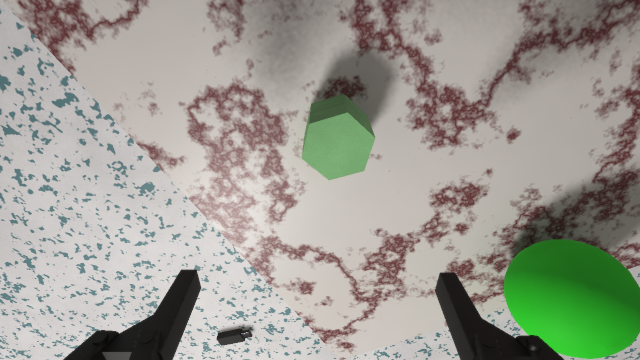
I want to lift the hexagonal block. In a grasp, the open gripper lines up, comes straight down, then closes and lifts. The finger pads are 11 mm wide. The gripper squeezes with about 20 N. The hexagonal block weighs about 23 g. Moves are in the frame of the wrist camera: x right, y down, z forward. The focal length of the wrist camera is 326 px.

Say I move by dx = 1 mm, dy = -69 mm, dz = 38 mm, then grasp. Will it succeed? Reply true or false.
true

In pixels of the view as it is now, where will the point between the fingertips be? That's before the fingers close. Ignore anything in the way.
[320, 130]

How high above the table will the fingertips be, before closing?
6 mm
